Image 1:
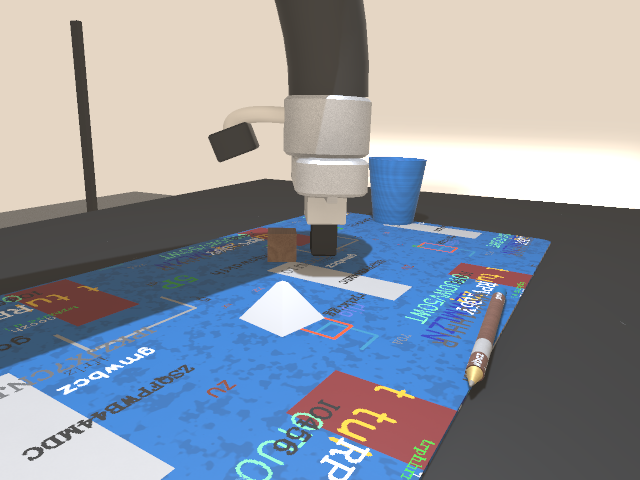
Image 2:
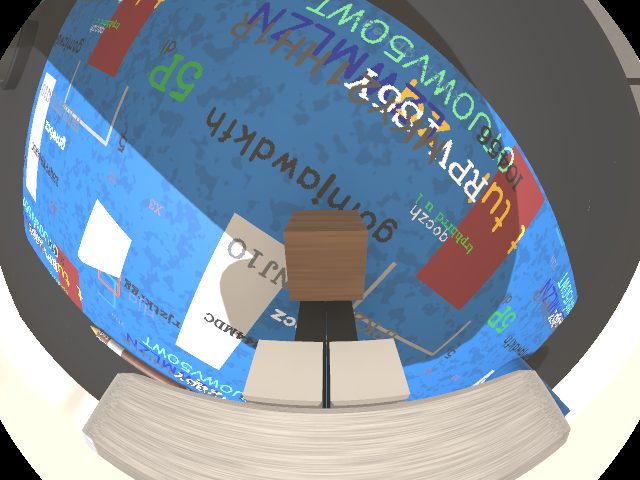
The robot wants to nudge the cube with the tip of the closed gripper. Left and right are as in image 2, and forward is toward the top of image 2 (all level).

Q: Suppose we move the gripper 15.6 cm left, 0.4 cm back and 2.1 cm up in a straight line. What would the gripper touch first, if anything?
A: Nothing
